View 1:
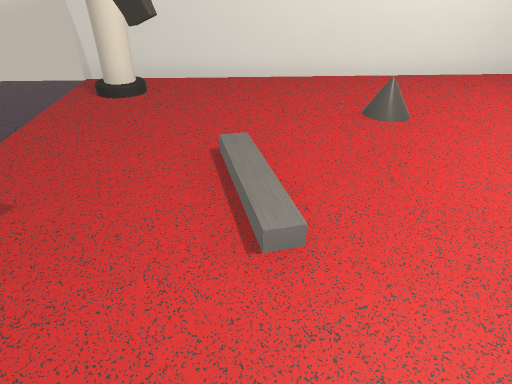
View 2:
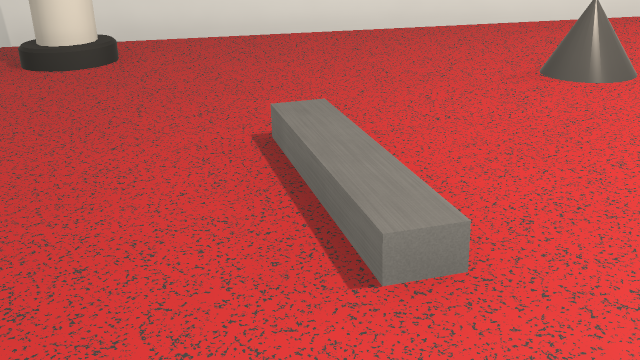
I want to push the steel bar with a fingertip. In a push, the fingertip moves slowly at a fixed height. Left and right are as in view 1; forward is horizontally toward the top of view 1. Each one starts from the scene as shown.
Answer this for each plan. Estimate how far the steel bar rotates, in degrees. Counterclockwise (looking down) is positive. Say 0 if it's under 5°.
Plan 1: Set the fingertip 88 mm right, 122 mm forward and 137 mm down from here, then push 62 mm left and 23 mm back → 29
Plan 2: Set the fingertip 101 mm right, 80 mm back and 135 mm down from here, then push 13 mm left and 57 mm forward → 0
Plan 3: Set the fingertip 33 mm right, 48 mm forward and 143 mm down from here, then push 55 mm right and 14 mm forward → -24
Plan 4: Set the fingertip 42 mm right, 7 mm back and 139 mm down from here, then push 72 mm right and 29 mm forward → 31
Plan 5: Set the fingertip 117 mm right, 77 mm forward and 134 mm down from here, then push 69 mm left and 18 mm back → 27
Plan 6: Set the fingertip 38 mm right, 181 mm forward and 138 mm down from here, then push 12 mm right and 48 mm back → 0
